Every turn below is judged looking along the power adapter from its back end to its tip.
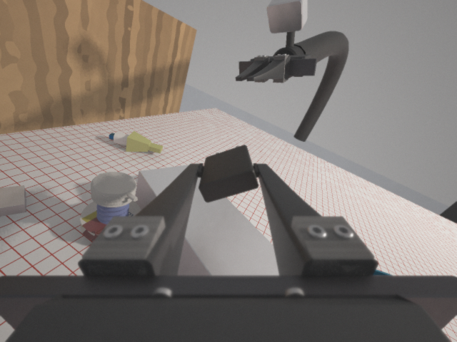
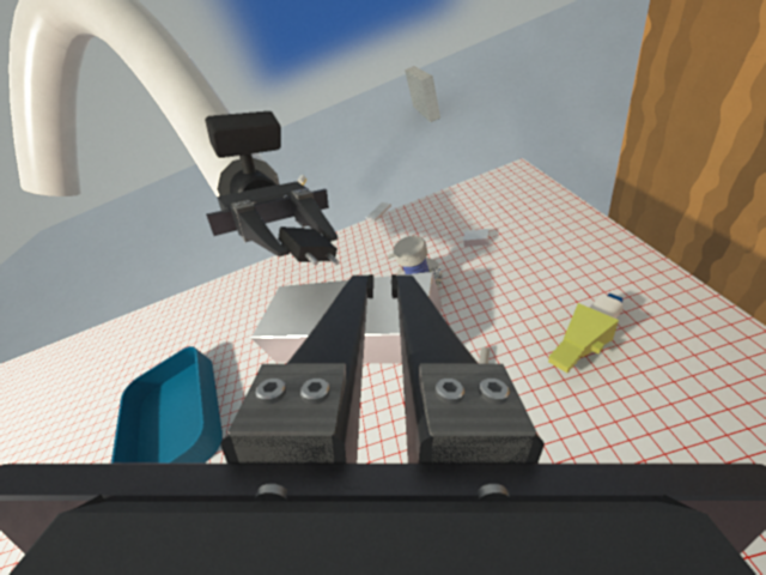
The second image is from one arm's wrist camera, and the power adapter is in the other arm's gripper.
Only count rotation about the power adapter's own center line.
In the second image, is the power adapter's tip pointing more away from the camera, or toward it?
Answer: toward
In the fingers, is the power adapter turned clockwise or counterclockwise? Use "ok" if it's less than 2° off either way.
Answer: counterclockwise
